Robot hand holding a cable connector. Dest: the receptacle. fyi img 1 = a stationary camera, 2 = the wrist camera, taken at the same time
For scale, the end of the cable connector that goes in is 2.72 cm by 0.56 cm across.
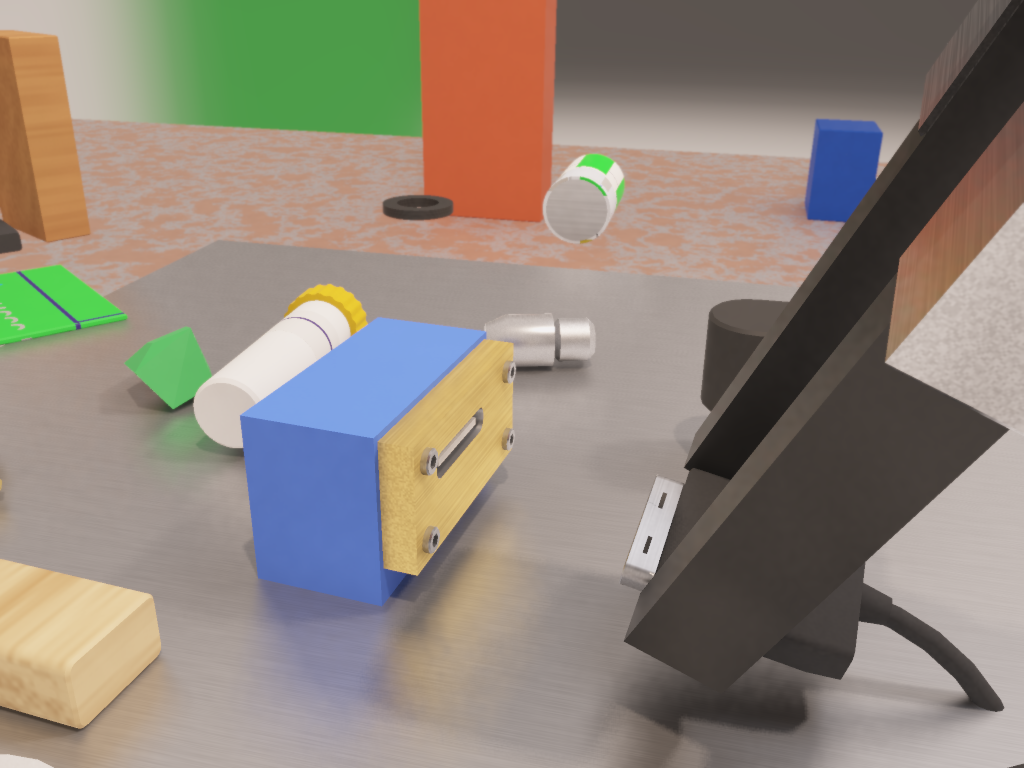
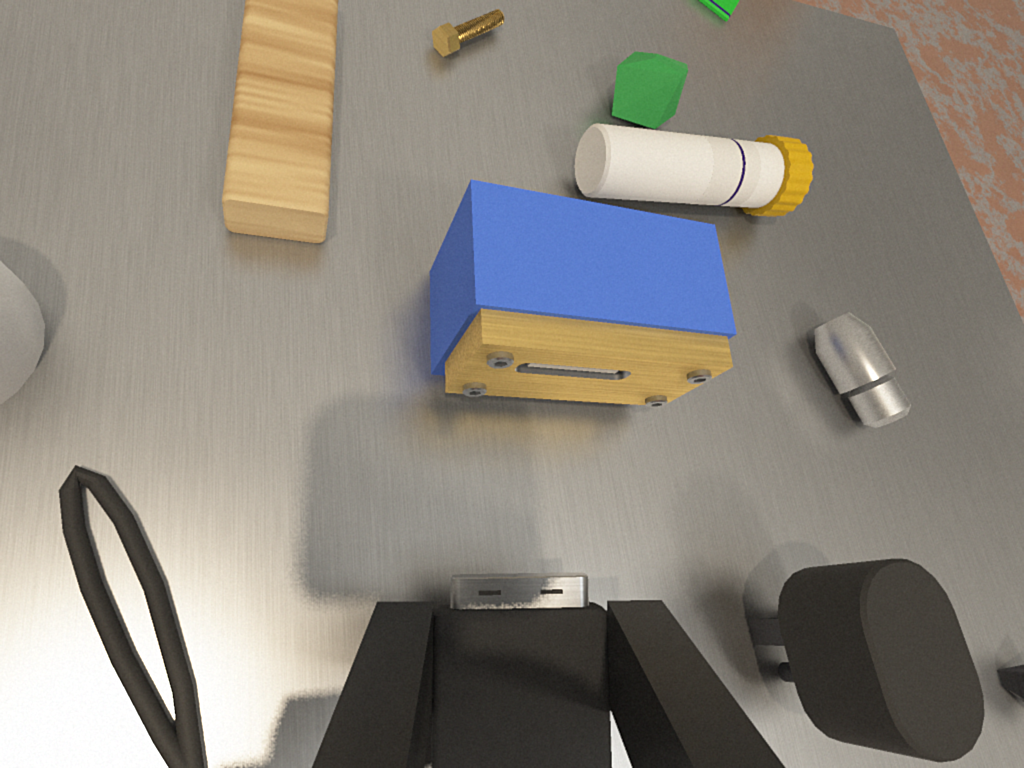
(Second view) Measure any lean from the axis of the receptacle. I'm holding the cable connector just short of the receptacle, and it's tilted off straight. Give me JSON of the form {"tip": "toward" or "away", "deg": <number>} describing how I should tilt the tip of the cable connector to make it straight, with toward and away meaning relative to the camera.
{"tip": "away", "deg": 10}
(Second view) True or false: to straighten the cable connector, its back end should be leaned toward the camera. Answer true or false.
true
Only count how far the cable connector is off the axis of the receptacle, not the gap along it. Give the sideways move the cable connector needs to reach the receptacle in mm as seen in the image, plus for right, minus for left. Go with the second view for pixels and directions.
+14.8 mm
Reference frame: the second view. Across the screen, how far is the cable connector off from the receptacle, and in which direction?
14.8 mm to the left
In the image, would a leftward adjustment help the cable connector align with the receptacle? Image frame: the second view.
No
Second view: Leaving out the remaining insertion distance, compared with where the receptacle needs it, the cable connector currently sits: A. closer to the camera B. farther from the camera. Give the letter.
A
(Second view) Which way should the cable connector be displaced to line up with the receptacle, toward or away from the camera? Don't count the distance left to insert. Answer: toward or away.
away
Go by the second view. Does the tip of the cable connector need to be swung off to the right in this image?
No.
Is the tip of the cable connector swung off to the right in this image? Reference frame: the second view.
Yes.
